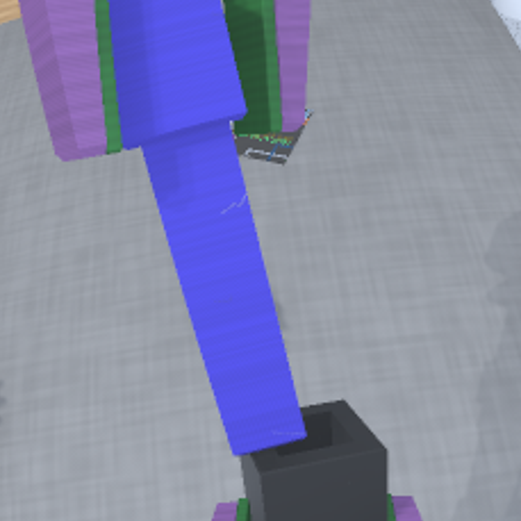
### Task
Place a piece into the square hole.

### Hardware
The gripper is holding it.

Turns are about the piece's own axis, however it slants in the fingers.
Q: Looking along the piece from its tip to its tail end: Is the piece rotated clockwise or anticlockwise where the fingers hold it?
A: Anticlockwise

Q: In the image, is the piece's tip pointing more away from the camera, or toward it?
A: Away

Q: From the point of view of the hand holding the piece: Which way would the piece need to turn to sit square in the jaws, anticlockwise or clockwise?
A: Anticlockwise
